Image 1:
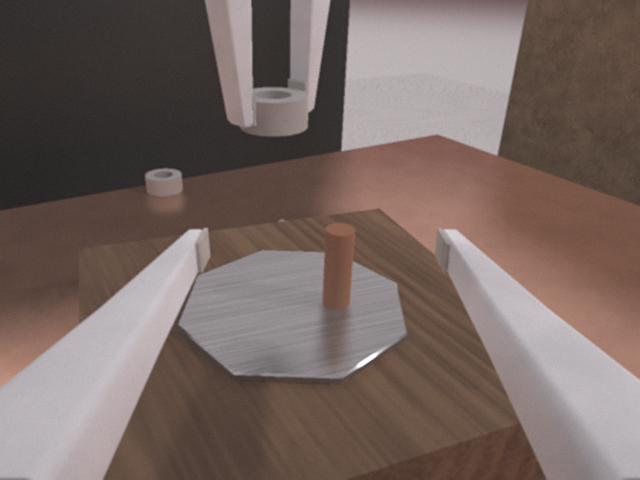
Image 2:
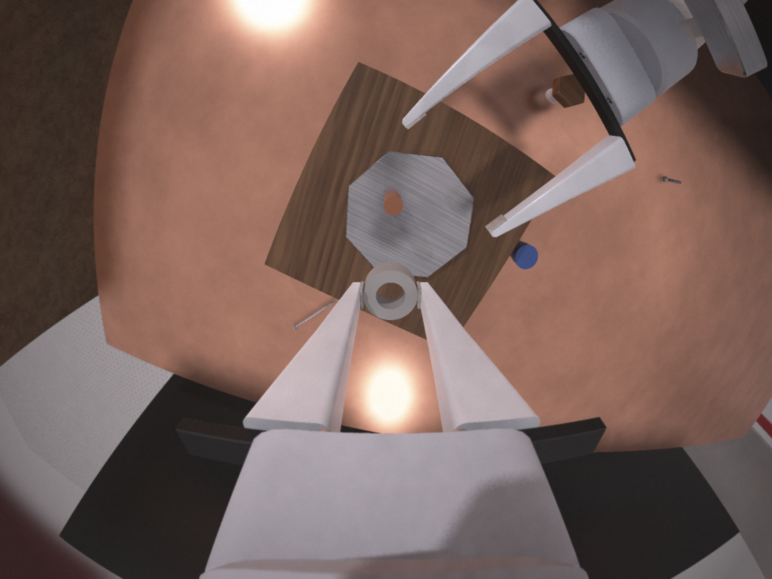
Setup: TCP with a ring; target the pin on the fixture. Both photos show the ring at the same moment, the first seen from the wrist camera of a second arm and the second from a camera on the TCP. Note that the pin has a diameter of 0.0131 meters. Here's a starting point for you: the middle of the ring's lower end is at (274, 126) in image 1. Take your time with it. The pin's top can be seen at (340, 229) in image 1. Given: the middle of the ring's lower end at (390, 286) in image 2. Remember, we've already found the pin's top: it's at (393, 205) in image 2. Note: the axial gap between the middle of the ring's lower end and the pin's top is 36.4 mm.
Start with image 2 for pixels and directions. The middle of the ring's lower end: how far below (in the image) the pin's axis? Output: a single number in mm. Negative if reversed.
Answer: 43.5

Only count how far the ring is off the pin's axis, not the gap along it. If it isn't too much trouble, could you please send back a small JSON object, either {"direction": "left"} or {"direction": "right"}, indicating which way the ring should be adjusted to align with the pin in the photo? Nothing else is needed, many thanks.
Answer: {"direction": "right"}

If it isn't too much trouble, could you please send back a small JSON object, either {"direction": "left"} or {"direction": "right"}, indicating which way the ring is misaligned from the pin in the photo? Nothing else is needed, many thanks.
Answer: {"direction": "left"}

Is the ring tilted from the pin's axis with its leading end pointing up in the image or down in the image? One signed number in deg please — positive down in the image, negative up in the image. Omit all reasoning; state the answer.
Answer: -1
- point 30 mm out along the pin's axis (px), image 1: (344, 164)
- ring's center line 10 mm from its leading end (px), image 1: (273, 104)
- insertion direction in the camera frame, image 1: [-0.04, 0.89, 0.46]
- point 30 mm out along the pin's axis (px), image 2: (394, 212)
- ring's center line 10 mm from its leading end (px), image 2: (390, 292)
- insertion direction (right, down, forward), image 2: [0.00, -0.38, 0.92]
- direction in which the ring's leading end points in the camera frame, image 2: [-0.02, -0.39, 0.92]
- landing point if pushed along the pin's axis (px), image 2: (389, 267)
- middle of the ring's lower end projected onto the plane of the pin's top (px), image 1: (274, 200)
